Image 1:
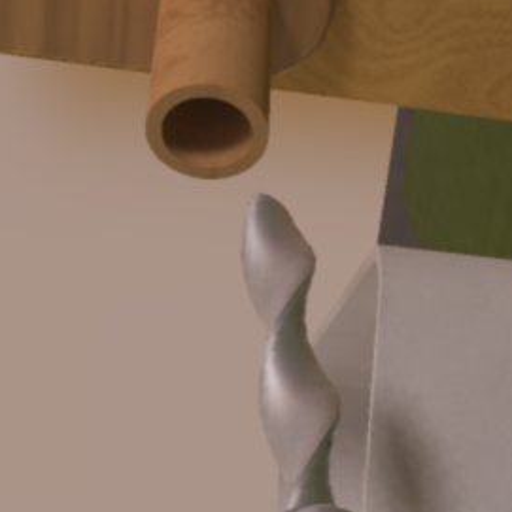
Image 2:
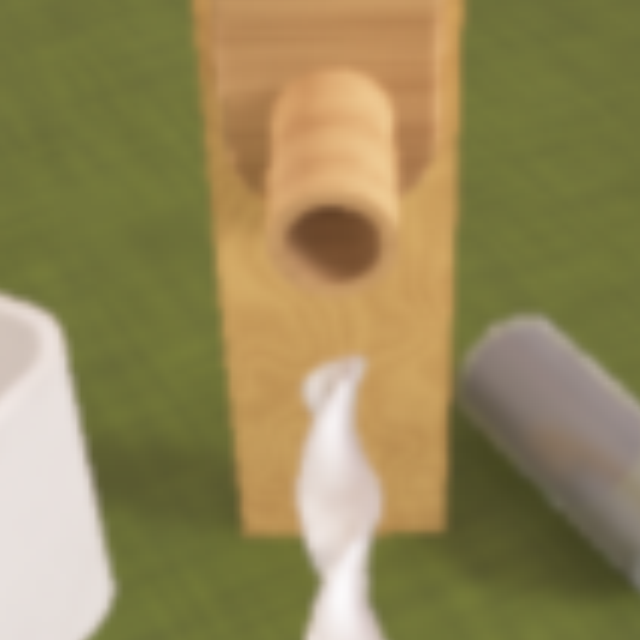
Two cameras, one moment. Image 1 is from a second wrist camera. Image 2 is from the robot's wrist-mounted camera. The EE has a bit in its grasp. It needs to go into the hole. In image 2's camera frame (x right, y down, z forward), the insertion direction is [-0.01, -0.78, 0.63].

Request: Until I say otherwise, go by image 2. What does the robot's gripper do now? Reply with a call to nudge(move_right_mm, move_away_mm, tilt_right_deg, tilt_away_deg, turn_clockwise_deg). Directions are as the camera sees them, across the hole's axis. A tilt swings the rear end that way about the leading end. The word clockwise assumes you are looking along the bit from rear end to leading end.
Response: nudge(-0.1, -7.9, -2, -7, 0)
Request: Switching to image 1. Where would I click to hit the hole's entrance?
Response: (207, 133)
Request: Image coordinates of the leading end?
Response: (272, 216)
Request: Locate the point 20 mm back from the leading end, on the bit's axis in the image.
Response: (292, 350)
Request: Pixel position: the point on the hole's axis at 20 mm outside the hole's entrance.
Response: (197, 257)
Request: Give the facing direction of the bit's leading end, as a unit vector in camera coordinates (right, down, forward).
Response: [-0.14, -0.76, 0.63]
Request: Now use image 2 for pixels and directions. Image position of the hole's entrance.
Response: (332, 245)
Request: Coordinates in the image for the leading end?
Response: (333, 376)
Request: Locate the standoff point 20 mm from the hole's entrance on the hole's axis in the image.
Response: (332, 367)
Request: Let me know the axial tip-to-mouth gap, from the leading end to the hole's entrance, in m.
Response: 0.0123
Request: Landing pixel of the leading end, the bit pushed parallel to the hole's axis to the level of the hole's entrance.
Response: (333, 303)
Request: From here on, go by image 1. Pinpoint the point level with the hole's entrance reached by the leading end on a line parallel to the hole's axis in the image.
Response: (275, 142)
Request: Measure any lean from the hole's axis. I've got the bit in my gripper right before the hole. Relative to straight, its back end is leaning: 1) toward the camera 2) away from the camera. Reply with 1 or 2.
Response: 1
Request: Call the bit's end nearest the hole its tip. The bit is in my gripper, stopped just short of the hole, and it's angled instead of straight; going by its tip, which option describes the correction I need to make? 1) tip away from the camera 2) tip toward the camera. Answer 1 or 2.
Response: 2
